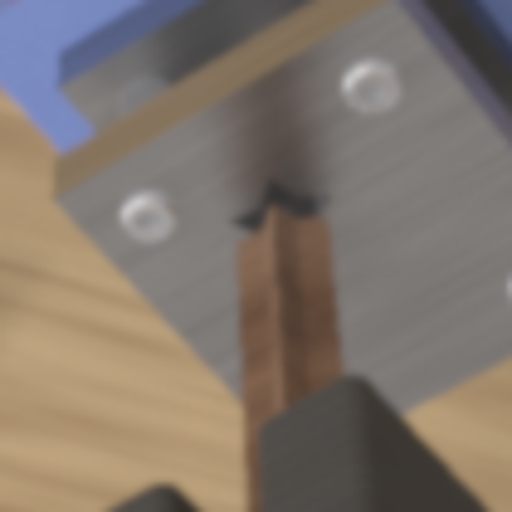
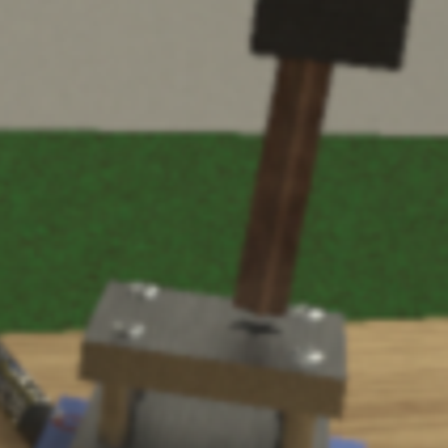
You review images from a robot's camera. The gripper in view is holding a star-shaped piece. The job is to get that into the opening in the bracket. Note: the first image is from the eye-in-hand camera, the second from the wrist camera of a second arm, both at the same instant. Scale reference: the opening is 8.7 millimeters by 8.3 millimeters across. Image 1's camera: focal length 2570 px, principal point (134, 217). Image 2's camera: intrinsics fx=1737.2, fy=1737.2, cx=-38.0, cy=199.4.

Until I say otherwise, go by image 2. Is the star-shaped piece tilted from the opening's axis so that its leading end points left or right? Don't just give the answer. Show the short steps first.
Leading end at (258, 311)
30 mm back along its center line: (297, 106)
If it were straight, that would be at (286, 103)
The difference has a component of 11.3 px right
At about 7.36 px/mm, that's 11.3 / 7.36 = 1.5 mm
Its tail end leans asin(1.5 / 30) = 3° that way, so its leading end points left
So: Left
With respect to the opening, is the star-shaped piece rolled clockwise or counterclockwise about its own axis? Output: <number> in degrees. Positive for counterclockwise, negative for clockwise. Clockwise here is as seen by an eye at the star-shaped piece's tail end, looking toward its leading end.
2
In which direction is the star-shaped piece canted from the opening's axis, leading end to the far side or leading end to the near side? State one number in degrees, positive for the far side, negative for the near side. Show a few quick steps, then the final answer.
If it were straight, the star-shaped piece would be seen about 75° from end-on
It's seen about 73° from end-on
Its tail end leans 75 - 73 = 2° to the near side, so its leading end points to the far side
So: 2
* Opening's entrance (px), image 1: (285, 221)
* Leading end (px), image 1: (286, 239)
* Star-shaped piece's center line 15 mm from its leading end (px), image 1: (294, 352)
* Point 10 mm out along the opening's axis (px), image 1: (292, 299)
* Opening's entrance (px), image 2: (255, 327)
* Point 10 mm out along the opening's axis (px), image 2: (264, 259)
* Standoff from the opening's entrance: 2.4 mm
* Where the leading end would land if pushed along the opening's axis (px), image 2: (255, 327)
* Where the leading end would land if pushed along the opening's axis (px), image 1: (285, 221)
